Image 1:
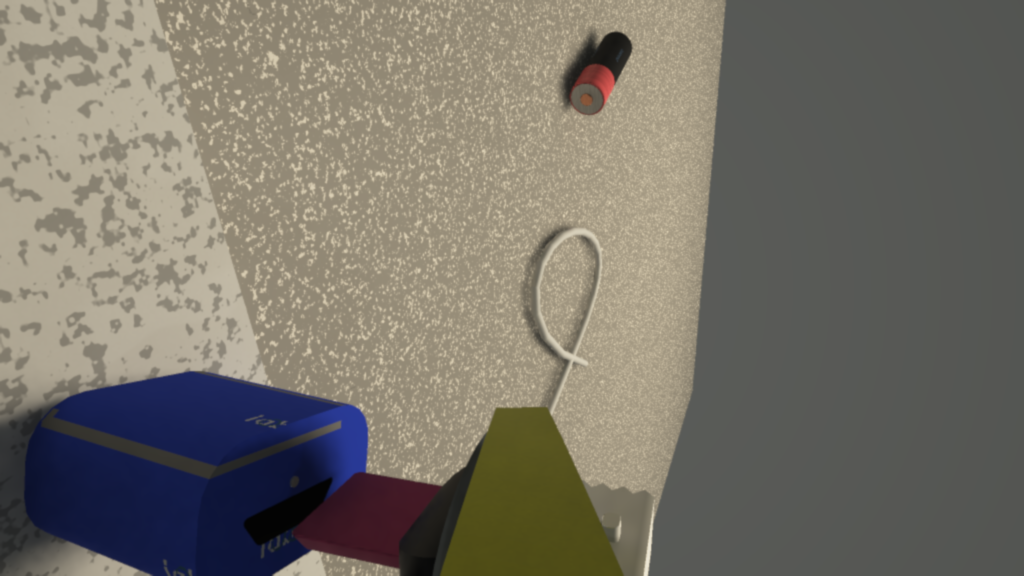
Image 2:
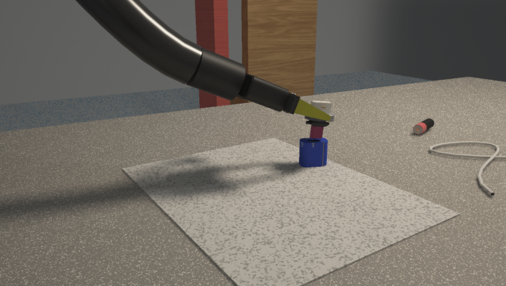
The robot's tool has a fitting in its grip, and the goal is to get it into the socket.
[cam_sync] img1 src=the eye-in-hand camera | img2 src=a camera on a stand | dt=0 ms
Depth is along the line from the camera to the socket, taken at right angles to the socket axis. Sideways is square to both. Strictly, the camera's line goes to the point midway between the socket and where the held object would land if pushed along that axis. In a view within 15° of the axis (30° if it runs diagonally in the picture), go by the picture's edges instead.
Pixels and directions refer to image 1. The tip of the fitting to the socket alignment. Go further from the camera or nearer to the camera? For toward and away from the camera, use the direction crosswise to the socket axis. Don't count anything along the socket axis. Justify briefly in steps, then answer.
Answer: Image 1: tip at [327, 512], socket at [291, 512]
Image 2: tip at [316, 137], socket at [313, 140]
Let g be the gap along the axis, d the offset away from image 1's camera, and s the offset downward in image 1
s ≈ -2.0 mm
In image 1 it looks 6.3 mm out along the axis: 0.81 g + 0.58 d + 0.01 s = 6.3
In image 2 it looks 4.5 mm across the axis (right is positive): 0.97 d - 0.23 s = 4.5
Solving: g = 4.8 mm, d = 4.2 mm
So: Nearer

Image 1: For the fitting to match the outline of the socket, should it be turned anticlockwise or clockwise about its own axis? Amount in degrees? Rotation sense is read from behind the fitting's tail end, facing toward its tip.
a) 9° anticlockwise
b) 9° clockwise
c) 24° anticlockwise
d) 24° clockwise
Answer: b

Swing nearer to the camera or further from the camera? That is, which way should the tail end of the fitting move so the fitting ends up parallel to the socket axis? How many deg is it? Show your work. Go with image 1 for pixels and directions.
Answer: If it were straight, the fitting would be seen about 57° from end-on
It's seen about 62° from end-on
Its tail end leans 62 - 57 = 5° further from the camera, so its tip points nearer to the camera
So: 5° nearer
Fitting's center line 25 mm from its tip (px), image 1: [448, 535]
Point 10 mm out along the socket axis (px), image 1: [334, 526]
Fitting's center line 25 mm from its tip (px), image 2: [318, 123]
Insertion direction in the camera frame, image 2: [0.01, 0.95, 0.30]
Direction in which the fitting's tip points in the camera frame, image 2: [-0.10, 0.96, 0.25]
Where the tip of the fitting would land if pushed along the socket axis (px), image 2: [316, 140]
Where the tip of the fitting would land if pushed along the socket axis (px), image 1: [307, 506]
